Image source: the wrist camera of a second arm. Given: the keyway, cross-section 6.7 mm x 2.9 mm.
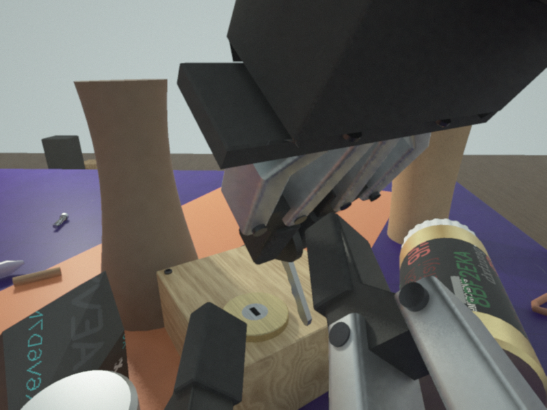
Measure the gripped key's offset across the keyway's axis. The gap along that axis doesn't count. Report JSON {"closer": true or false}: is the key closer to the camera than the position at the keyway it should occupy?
{"closer": true}
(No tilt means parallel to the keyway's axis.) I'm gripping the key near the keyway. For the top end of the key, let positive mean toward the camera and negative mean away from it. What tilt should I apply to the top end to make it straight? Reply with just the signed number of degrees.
12
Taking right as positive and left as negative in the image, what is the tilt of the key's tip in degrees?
17°
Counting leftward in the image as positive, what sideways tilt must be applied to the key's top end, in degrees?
-17°
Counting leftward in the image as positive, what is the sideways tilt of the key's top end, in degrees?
17°
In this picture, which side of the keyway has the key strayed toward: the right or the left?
It has strayed toward the right.
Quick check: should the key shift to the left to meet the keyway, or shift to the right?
It should shift to the left.
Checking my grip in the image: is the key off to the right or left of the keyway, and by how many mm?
Right, 23.5 mm
